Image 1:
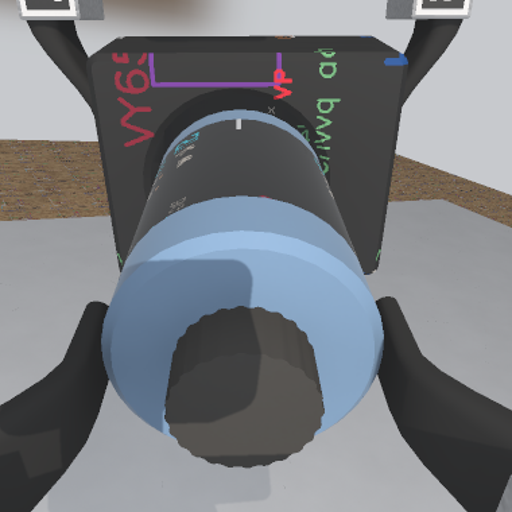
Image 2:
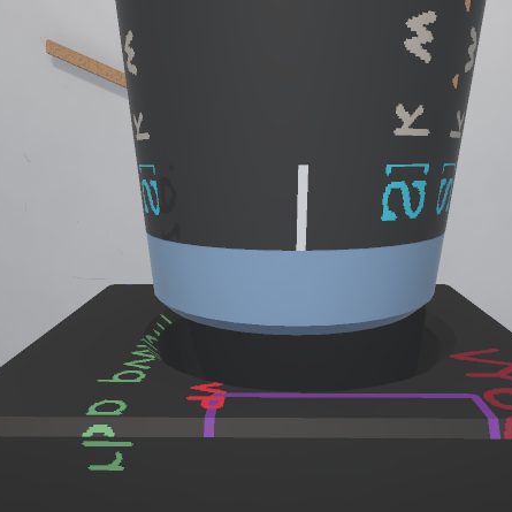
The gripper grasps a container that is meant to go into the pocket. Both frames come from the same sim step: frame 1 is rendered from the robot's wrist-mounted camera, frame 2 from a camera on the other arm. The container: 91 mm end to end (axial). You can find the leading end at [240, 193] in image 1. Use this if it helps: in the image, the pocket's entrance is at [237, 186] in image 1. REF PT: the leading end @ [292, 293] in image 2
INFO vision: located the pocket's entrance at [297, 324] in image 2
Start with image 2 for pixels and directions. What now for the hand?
It's lined up and straight, so push it straight in.
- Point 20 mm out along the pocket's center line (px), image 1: [237, 212]
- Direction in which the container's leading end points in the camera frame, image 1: [-0.03, -0.54, 0.84]
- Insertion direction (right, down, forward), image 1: [-0.03, -0.54, 0.84]
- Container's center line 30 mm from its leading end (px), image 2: [295, 96]
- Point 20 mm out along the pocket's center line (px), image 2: [300, 210]
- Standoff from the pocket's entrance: 6.0 mm
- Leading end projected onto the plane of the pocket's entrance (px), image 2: [291, 324]
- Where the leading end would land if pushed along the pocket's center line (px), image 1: [240, 186]
